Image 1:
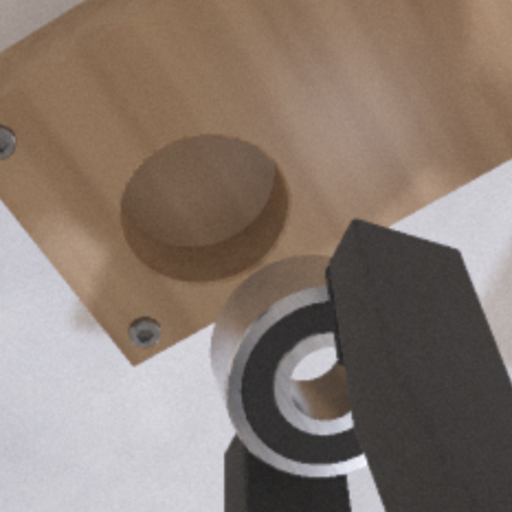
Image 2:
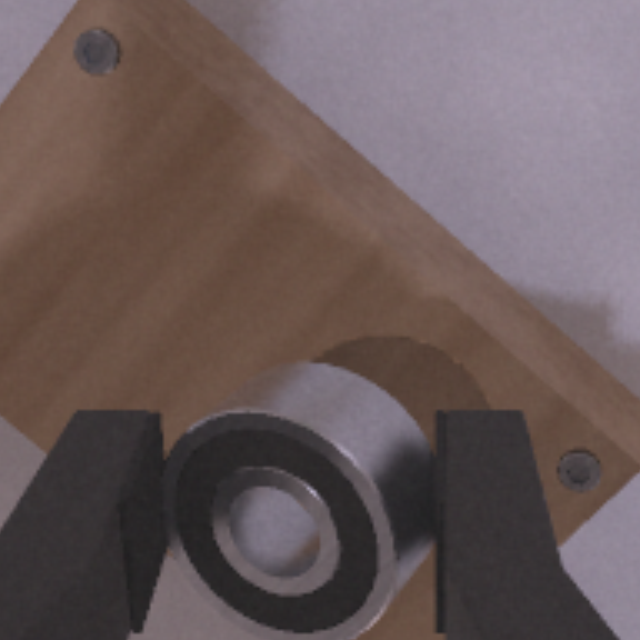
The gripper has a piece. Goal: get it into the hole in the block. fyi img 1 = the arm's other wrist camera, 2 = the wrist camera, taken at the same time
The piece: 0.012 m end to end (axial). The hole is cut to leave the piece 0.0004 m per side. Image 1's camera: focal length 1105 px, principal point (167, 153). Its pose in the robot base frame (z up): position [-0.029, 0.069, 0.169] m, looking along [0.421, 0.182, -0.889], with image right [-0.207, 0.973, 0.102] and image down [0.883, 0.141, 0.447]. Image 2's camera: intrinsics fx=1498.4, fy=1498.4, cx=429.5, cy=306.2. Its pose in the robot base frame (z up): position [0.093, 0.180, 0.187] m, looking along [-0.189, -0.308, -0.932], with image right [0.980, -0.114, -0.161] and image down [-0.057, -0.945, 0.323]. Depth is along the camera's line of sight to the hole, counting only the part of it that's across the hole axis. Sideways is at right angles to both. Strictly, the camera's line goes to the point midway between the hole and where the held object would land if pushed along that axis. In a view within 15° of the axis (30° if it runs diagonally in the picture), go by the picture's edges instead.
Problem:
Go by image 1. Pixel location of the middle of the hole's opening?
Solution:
(204, 212)
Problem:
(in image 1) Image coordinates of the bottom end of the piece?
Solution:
(305, 346)
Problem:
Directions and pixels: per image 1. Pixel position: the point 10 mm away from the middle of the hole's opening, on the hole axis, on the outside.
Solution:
(213, 245)
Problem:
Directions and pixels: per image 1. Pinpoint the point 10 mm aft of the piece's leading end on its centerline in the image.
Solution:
(325, 378)
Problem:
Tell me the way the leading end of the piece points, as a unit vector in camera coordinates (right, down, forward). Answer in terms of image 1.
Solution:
[-0.12, -0.23, 0.96]
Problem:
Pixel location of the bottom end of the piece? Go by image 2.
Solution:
(326, 478)
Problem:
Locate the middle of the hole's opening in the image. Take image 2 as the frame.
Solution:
(389, 438)
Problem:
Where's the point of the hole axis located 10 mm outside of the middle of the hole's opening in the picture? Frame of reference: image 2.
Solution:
(373, 472)
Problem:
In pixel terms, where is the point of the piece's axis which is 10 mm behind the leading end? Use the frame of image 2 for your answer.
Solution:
(281, 524)
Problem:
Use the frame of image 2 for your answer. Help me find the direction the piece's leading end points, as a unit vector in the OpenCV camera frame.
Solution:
[0.37, -0.35, 0.86]
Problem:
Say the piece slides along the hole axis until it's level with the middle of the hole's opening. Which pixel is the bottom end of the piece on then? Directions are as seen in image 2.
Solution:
(385, 365)
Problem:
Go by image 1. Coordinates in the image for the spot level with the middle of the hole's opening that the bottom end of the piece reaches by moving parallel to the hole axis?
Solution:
(262, 225)
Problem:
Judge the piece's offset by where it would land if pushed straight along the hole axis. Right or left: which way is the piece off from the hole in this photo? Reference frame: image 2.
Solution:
It's off to the left.
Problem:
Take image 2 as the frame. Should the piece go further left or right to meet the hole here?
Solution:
right
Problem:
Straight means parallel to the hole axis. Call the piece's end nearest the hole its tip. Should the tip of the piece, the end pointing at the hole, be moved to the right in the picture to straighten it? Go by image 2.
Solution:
No
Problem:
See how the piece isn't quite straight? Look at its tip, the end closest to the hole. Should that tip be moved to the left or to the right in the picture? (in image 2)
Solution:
Left
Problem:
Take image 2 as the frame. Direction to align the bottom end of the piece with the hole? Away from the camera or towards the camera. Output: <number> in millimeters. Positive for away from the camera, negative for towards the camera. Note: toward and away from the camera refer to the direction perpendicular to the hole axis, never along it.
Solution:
9
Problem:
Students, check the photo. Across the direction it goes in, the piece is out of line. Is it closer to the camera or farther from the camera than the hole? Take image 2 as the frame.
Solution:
Closer
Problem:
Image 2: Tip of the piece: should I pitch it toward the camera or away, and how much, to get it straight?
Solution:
Away, 8°
